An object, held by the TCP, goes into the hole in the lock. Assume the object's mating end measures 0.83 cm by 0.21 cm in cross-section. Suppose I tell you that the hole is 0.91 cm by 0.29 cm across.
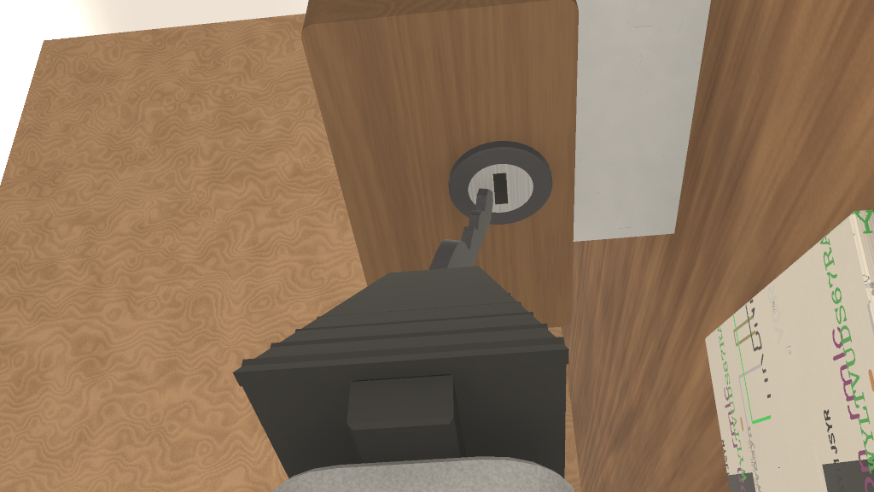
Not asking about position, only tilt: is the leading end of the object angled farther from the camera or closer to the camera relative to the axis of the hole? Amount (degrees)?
farther, 6.2°

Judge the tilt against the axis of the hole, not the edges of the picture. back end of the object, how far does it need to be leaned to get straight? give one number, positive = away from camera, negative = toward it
+6.2°

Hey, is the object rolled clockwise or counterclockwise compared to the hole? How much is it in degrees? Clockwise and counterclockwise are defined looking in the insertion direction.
0.0°

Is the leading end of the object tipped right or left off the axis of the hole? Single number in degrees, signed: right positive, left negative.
15.9

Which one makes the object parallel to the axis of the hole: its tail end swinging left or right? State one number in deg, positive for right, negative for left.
15.9

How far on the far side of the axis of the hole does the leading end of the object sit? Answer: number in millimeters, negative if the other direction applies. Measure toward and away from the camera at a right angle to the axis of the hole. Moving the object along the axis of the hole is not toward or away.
-0.5
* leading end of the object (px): (488, 196)
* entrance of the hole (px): (500, 188)
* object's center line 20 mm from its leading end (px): (465, 255)
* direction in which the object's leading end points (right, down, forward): [0.27, -0.64, 0.72]
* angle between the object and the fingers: 16.8°
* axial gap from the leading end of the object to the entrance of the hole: 2.5 mm
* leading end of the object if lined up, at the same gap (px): (501, 196)
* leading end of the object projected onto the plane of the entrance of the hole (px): (487, 188)
